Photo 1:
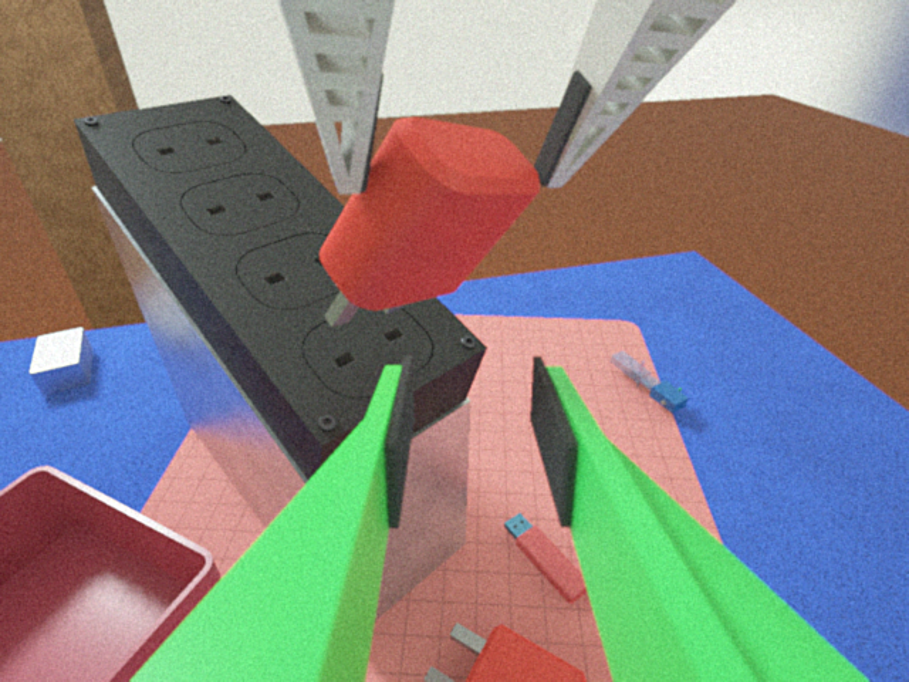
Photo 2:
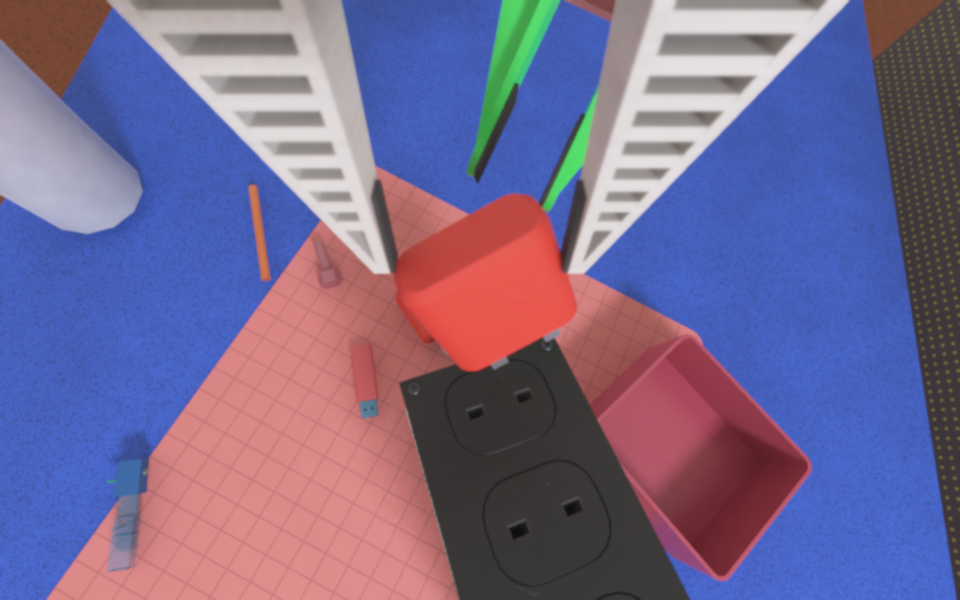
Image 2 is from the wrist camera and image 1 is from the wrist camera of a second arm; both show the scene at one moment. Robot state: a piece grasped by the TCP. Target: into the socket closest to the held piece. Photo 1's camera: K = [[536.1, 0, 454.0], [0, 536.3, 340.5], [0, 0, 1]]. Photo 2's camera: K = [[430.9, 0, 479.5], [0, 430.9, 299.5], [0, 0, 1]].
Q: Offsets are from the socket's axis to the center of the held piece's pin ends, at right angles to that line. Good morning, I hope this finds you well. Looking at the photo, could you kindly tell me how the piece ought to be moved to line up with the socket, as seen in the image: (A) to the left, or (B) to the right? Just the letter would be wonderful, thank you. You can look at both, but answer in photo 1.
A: B
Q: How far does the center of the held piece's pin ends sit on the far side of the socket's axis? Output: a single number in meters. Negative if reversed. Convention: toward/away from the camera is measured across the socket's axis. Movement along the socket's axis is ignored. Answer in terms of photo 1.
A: -0.0130
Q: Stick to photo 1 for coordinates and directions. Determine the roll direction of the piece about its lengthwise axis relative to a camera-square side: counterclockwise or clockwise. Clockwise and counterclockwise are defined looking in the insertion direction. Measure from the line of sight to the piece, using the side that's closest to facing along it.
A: clockwise
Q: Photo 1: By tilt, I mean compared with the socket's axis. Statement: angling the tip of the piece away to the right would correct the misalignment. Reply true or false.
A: true
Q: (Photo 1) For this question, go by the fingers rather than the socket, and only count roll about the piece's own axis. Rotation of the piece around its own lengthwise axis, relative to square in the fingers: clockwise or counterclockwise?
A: counterclockwise
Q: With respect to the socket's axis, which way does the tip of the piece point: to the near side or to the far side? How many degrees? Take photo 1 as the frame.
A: near side, 5°
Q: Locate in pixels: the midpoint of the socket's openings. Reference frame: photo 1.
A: (369, 346)
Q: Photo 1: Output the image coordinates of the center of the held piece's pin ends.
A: (363, 313)
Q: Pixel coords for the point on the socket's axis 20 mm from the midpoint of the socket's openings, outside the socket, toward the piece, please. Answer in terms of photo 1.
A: (375, 309)
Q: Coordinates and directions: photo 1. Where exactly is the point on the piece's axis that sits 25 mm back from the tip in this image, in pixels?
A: (404, 256)
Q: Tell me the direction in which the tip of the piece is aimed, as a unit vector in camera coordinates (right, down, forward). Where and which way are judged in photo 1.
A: [-0.55, 0.60, 0.58]
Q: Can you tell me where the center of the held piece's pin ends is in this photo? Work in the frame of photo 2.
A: (525, 348)
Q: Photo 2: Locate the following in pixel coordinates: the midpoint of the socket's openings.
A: (500, 404)
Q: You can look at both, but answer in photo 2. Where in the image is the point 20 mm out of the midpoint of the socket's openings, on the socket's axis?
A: (503, 386)
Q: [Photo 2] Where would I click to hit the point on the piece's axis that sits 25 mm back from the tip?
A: (505, 313)
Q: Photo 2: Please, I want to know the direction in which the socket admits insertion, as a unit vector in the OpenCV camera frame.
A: [-0.02, 0.54, 0.84]
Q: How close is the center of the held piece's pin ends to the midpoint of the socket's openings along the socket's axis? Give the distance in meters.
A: 0.0310 m
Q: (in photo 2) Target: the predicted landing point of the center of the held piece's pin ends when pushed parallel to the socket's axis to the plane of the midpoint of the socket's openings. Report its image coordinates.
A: (518, 380)
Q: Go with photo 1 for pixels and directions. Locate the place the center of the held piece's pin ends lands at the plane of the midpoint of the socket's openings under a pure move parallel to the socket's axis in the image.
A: (355, 374)
